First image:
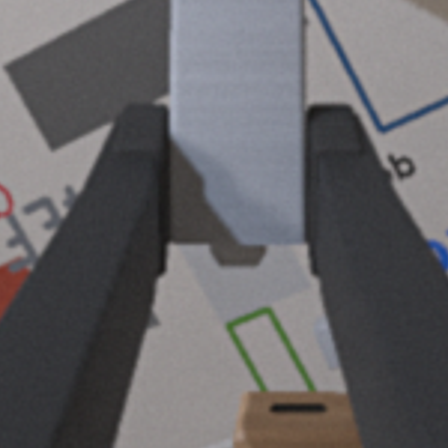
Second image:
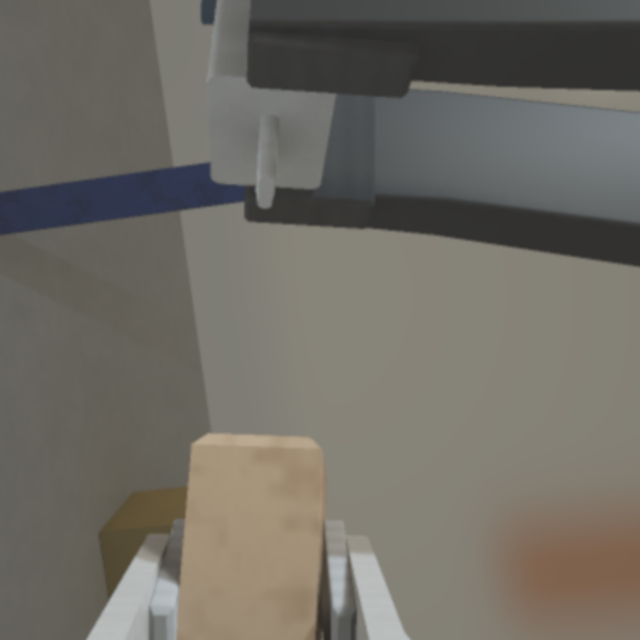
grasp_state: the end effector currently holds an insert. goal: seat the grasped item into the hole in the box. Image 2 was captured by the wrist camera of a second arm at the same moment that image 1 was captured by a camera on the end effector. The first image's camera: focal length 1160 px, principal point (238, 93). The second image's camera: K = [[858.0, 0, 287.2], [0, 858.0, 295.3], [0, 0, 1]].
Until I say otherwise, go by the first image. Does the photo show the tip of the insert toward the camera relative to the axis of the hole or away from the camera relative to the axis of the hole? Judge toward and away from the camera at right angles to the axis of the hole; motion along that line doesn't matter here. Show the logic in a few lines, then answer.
The first image: tip at (238, 264), hole at (298, 408)
The second image: tip at (265, 193), hole at (262, 450)
Let g be the gap along the axis, d the offset away from the first image's camera, and s the offset to the right in the first image
s ≈ -6.9 mm
In the first image it looks 19.9 mm out along the axis: 0.8 g + 0.6 d + 0.01 s = 19.9
In the second image it looks -1.2 mm across the axis (right is positive): -1.0 d - 0.04 s = -1.2
Solving: g = 23.9 mm, d = 1.5 mm
So: away
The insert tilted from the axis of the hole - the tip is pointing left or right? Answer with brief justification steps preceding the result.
Tip at (238, 264)
30 mm back along its center line: (238, 62)
If it were straight, that would be at (220, 63)
The difference has a component of 18.1 px right
At about 7.66 px/mm, that's 18.1 / 7.66 = 2.4 mm
Its back end leans asin(2.4 / 30) = 5° that way, so its tip points left
So: left
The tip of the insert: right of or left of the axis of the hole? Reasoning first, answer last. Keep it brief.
Tip at (238, 264), hole at (298, 408)
Gap along the axis ≈ 23.9 mm
Pushed straight in, it lands at (250, 406)
Its miss has a component of 47.1 px left
Scale that way ≈ 6.81 px/mm
Offset = 47.1 / 6.81 = 6.9 mm
So: left
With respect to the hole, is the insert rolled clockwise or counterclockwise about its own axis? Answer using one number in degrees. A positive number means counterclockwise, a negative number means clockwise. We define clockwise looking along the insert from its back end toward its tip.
7
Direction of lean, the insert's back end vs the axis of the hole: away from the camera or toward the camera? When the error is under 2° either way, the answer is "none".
none
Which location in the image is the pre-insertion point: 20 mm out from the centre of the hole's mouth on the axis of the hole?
(289, 290)
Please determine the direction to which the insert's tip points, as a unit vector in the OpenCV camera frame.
[0.00, 0.93, 0.36]
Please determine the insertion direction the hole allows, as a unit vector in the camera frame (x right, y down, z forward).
[0.08, 0.93, 0.36]
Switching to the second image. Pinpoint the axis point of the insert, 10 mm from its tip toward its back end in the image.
(270, 108)
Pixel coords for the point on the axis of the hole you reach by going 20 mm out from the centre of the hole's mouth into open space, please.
(273, 257)
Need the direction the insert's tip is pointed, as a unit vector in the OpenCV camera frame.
[-0.04, 0.91, -0.41]
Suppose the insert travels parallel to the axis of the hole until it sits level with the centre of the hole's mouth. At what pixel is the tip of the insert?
(249, 436)
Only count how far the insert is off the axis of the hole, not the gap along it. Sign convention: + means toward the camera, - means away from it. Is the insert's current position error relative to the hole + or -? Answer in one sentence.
The error is +.
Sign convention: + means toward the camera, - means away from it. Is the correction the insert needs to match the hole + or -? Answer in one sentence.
The correction is -.
